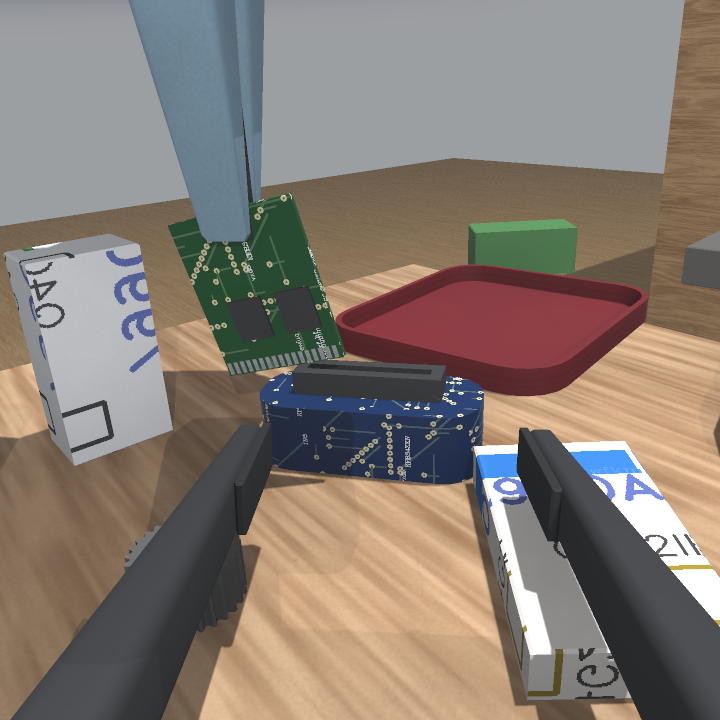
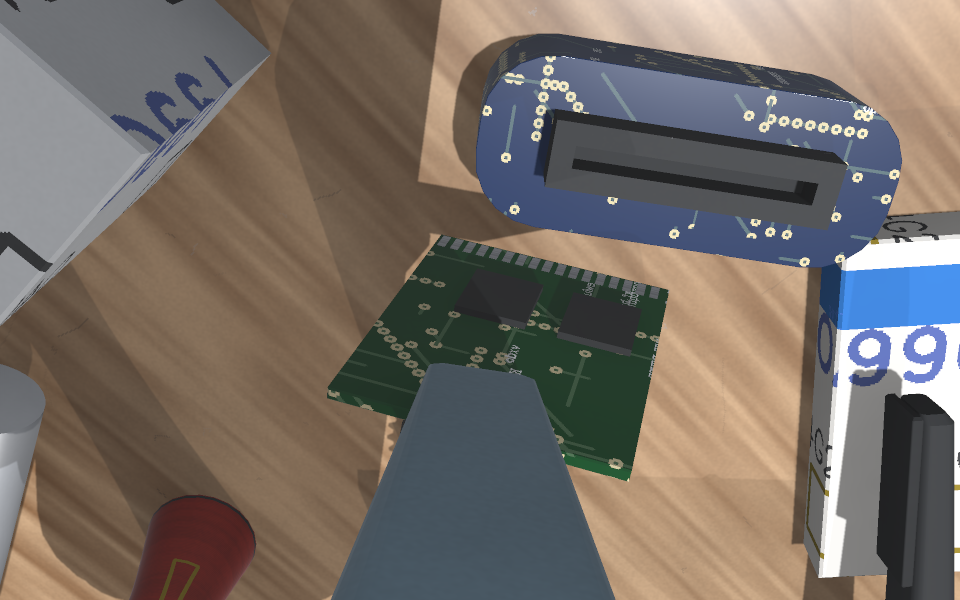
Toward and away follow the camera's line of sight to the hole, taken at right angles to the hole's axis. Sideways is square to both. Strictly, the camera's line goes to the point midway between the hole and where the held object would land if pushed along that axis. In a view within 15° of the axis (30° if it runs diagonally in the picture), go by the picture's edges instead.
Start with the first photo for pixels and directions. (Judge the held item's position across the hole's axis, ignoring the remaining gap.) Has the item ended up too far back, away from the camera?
No
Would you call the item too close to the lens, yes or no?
Yes
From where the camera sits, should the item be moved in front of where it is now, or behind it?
behind
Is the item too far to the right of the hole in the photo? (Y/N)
N
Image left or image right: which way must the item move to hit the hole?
Image right
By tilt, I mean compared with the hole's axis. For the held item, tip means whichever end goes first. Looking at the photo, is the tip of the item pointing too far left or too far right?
It's pointing too far right.
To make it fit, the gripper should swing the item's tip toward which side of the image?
Left
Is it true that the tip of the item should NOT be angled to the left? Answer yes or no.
no
